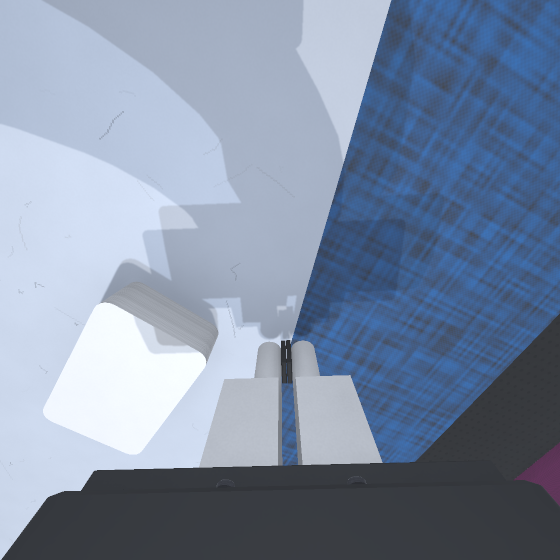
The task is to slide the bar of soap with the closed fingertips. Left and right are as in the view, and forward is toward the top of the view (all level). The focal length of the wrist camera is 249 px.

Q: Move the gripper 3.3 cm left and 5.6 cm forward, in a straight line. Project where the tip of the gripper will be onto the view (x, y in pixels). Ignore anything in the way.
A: [215, 248]

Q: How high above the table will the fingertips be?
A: 1.2 cm

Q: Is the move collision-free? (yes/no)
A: yes
